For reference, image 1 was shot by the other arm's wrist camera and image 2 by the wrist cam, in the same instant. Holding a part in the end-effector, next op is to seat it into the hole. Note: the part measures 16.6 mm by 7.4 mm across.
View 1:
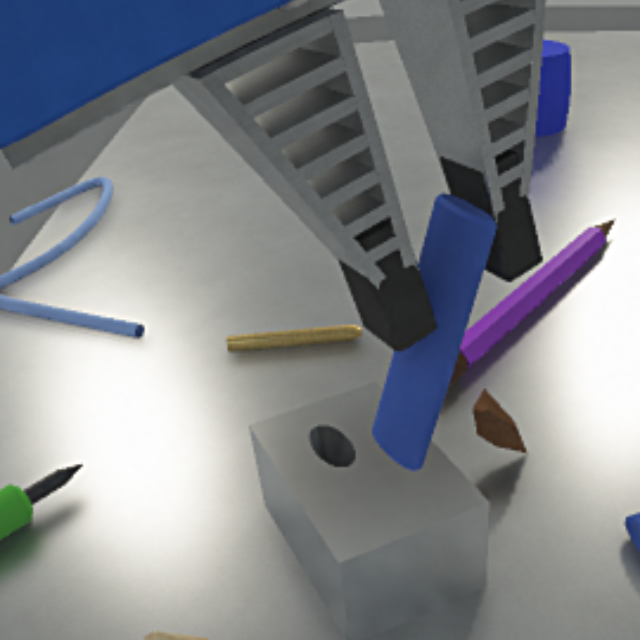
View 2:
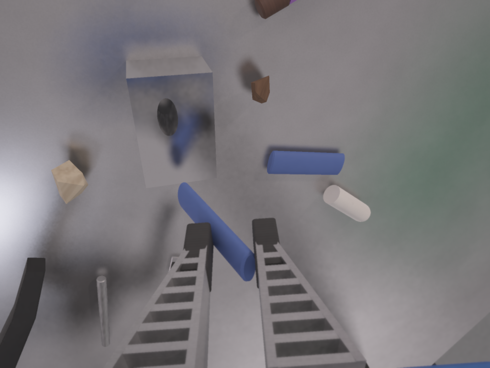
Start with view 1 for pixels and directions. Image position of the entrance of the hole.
(332, 445)

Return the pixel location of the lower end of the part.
(395, 450)

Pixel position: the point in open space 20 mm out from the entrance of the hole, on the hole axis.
(323, 378)

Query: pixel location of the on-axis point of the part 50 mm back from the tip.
(462, 222)

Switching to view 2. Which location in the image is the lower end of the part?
(184, 195)

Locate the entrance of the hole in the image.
(167, 117)

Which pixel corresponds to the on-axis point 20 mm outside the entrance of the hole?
(172, 136)

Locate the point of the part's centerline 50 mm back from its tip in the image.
(245, 263)

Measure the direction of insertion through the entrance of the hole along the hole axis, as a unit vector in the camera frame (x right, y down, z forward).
[-0.27, -0.55, 0.79]

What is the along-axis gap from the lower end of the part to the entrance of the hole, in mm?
19 mm

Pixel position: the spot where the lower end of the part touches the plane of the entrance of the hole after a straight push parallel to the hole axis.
(179, 174)

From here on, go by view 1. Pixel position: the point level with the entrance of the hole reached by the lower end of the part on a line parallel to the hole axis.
(400, 518)

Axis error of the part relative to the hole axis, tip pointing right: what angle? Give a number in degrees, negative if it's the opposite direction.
-18

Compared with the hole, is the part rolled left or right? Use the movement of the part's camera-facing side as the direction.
right

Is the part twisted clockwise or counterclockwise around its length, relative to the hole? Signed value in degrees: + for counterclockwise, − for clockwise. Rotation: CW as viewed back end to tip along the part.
+4

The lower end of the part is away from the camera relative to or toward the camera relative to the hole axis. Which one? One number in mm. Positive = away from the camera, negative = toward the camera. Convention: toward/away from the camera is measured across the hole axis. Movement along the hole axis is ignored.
-28

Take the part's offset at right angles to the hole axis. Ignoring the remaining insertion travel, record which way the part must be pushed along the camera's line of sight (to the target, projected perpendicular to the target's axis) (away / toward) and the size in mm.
Away, 28 mm

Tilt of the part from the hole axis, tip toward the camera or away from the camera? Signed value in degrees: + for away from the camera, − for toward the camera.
-6

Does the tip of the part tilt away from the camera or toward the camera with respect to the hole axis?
toward
